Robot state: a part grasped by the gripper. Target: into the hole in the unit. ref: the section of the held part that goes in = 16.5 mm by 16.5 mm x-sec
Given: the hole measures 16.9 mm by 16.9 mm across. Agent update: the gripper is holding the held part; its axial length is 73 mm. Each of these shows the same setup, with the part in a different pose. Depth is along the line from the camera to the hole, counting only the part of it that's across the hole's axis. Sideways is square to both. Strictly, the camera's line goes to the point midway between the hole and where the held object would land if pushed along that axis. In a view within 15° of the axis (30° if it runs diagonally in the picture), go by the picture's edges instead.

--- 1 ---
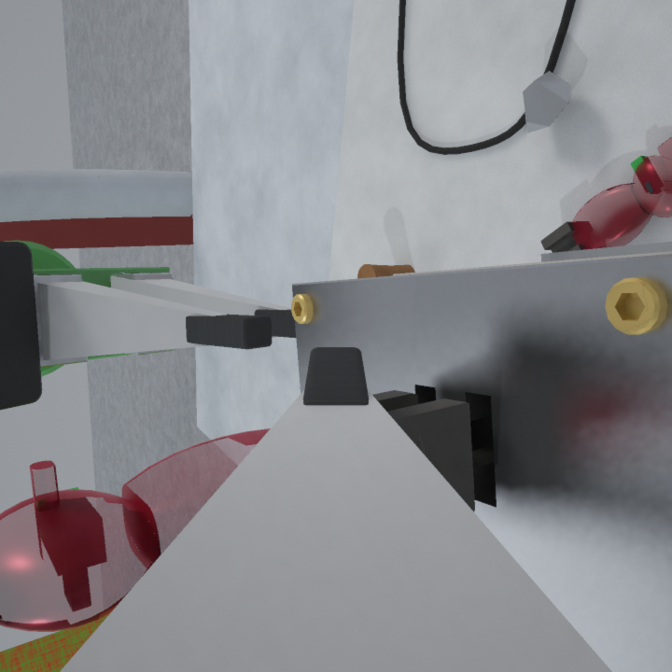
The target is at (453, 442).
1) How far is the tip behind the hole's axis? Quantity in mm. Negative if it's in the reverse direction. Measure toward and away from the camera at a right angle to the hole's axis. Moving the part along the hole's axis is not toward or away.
0
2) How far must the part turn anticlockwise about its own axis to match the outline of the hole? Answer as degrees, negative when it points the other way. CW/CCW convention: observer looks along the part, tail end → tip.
0
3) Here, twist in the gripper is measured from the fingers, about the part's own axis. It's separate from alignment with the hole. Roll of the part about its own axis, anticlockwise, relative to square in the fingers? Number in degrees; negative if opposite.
9
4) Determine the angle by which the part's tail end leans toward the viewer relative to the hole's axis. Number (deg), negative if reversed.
0
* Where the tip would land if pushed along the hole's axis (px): (452, 441)

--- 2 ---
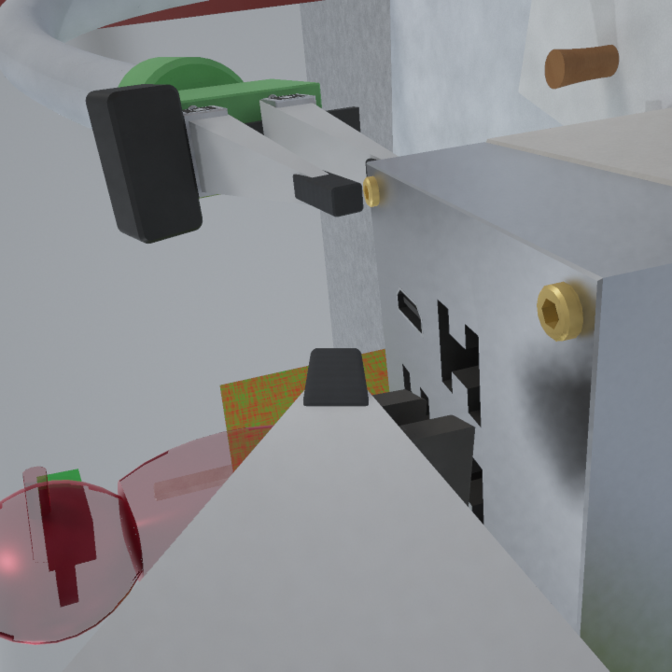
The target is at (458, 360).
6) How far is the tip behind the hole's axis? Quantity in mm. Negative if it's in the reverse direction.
-7
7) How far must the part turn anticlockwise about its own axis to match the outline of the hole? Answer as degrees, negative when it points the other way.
-7
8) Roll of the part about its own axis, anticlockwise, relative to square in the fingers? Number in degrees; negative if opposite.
-2
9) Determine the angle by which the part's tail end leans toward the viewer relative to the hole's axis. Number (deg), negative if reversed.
19
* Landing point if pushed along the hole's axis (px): (495, 440)

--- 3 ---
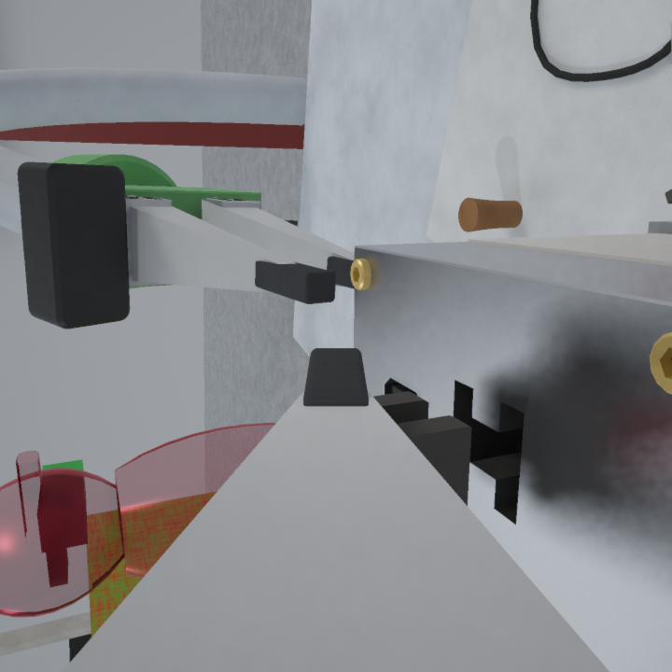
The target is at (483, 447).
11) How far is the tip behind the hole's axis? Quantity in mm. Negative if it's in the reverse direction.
2
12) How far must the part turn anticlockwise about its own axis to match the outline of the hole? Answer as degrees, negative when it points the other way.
0
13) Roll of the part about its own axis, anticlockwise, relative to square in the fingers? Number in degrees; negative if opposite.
0
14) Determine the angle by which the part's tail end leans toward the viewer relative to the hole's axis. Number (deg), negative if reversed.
0
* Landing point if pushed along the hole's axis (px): (476, 451)

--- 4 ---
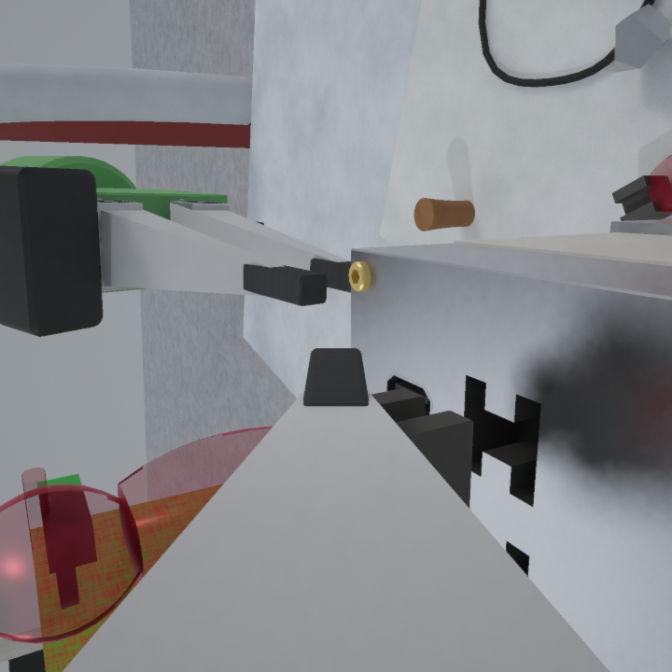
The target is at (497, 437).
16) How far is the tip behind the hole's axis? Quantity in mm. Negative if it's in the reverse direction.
0
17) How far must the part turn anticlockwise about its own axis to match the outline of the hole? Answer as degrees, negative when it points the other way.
0
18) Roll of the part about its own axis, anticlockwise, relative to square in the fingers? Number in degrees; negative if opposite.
0
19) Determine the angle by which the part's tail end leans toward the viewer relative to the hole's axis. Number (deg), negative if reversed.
0
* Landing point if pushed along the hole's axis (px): (497, 437)

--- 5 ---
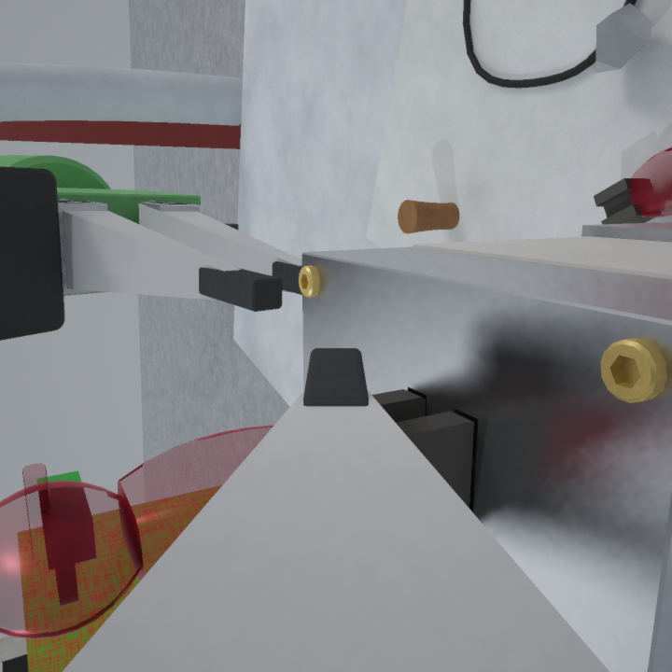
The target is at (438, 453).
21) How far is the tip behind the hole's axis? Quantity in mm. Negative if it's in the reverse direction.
0
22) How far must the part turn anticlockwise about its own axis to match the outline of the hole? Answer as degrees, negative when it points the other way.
0
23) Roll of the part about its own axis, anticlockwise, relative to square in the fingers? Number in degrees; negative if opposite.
0
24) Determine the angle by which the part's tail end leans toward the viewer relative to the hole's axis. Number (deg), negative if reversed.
0
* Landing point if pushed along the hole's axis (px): (438, 453)

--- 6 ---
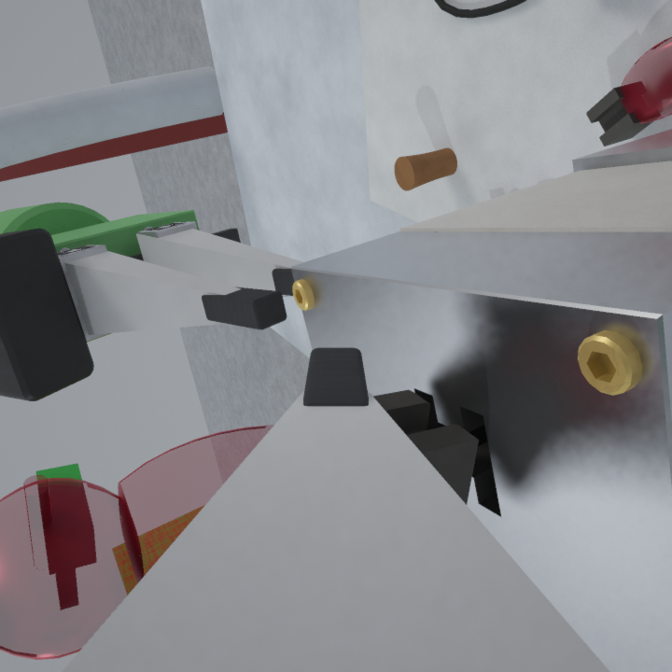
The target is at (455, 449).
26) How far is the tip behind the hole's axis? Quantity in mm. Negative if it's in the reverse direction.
0
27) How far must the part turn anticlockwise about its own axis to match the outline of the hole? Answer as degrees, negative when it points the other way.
12
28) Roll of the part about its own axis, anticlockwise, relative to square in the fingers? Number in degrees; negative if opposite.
-9
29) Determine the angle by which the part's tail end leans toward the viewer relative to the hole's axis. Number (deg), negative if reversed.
8
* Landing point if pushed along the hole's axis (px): (455, 449)

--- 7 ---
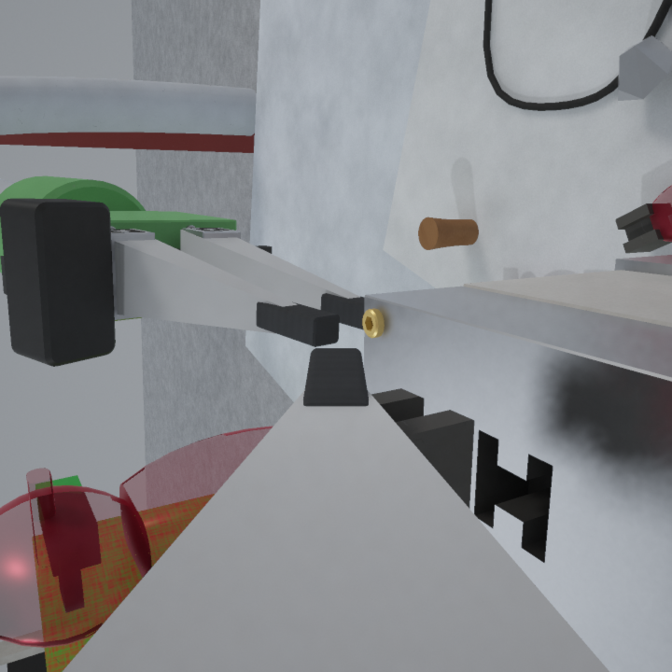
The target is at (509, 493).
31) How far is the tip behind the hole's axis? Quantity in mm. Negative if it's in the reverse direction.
-5
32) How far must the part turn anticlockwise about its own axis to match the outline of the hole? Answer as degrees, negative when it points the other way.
0
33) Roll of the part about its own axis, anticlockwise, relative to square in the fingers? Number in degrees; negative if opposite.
0
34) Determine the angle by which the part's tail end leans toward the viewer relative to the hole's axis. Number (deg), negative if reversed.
2
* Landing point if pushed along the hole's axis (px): (509, 434)

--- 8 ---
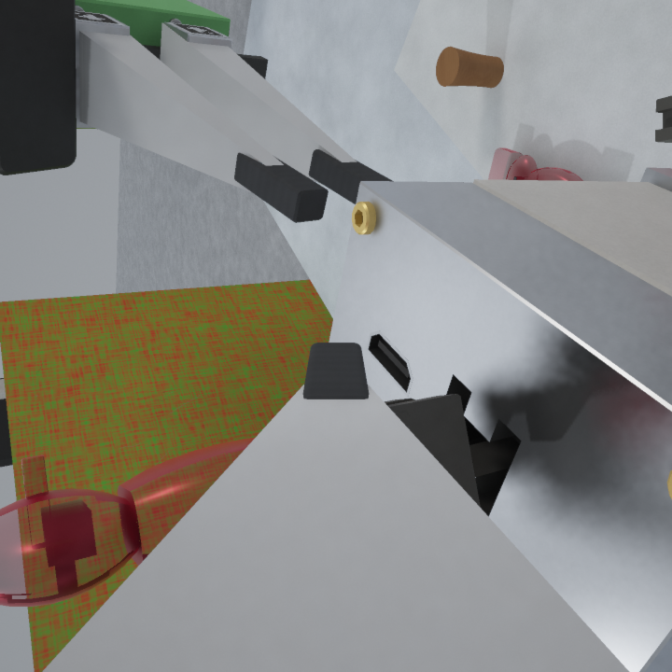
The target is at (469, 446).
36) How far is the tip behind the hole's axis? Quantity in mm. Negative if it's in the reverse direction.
-2
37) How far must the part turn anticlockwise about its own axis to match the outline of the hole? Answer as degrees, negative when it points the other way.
-40
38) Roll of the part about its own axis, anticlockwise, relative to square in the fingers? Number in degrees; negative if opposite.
20
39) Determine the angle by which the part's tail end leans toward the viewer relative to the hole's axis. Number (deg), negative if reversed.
0
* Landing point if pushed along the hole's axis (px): (475, 439)
